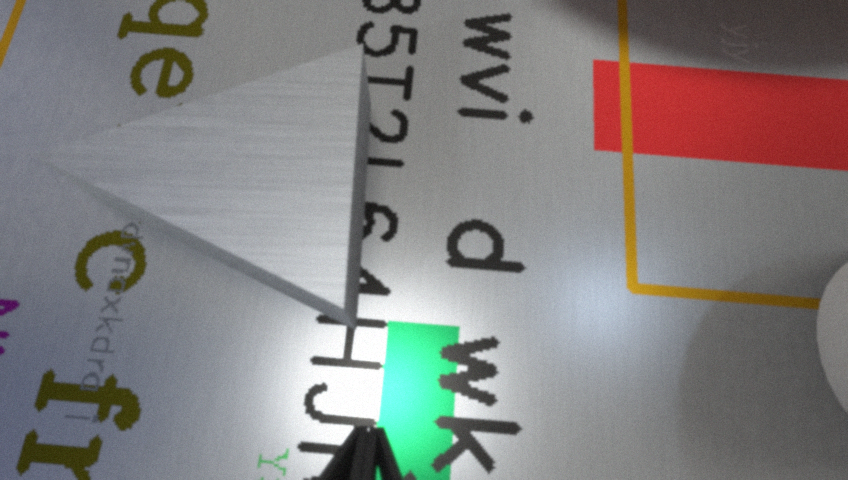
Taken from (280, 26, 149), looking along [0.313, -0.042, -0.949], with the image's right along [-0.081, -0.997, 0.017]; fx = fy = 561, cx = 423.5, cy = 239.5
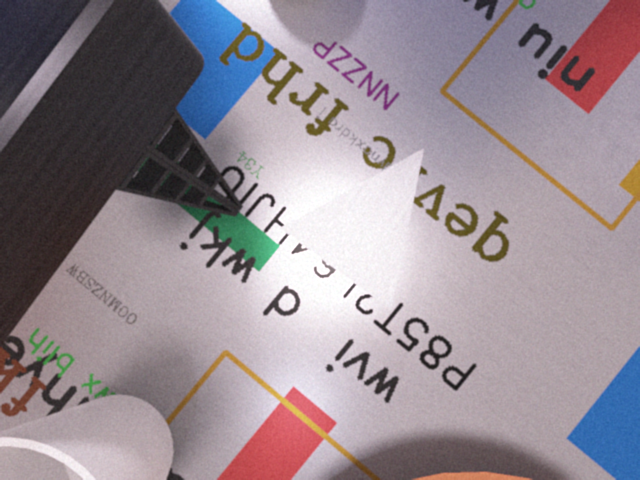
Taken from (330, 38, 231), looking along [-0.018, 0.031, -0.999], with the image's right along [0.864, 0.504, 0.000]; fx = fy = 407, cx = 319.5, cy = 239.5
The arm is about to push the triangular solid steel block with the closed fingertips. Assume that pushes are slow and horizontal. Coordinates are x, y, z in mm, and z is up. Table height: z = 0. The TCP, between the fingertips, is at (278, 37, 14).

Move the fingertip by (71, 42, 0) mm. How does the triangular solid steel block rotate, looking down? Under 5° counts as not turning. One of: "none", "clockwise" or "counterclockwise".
clockwise

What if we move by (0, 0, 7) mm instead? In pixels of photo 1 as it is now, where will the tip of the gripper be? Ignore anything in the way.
(366, 443)

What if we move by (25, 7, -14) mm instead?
(341, 344)

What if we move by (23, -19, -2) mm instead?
(443, 335)
